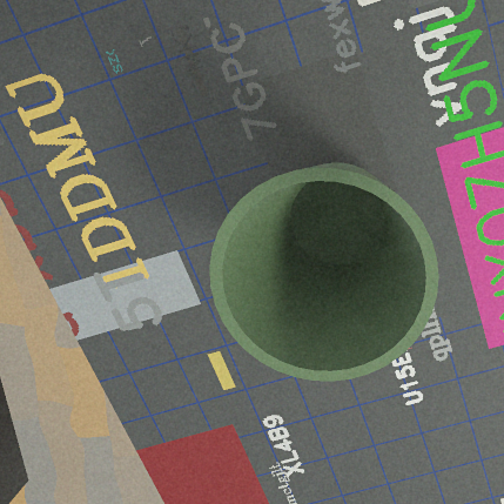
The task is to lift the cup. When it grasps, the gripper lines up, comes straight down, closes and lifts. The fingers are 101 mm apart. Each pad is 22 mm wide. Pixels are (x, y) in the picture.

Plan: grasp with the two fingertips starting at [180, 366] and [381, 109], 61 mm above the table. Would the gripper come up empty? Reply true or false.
false
